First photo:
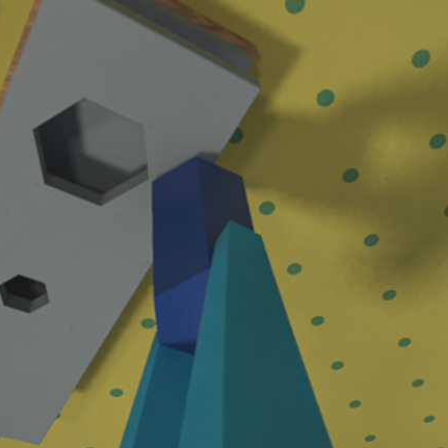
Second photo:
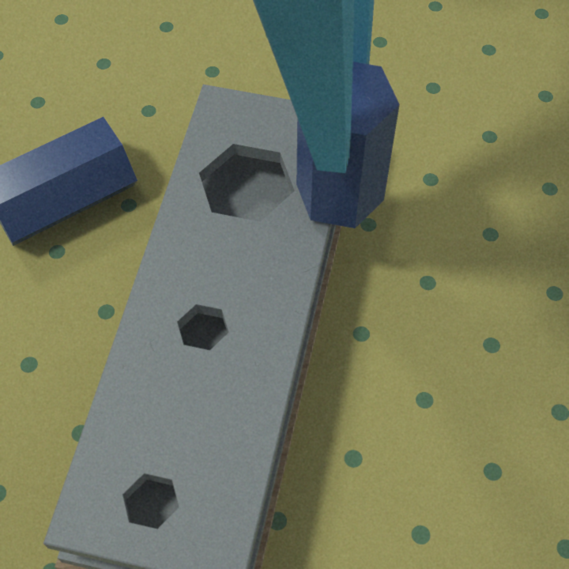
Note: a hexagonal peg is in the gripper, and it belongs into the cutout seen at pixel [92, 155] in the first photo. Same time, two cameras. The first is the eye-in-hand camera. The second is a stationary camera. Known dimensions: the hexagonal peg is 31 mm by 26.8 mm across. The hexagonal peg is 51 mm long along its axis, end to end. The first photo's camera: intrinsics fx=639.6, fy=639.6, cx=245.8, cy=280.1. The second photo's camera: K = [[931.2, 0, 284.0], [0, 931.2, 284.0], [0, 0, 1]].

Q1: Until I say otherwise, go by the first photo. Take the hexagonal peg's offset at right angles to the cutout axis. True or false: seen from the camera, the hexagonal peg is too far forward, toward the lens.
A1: False
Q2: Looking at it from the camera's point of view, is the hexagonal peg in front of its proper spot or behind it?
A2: behind
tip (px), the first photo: (198, 201)
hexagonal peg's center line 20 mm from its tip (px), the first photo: (202, 240)
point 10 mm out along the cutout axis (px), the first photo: (90, 173)
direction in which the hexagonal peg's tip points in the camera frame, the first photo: [-0.12, -0.65, 0.75]
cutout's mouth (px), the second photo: (246, 181)
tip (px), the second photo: (340, 192)
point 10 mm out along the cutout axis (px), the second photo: (245, 165)
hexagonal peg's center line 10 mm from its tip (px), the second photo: (341, 175)
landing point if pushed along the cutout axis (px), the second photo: (339, 196)
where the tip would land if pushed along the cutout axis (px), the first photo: (197, 196)
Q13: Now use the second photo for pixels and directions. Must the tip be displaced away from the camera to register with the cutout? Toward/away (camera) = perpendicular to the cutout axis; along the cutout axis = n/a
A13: yes
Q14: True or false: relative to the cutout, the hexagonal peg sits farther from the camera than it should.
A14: False
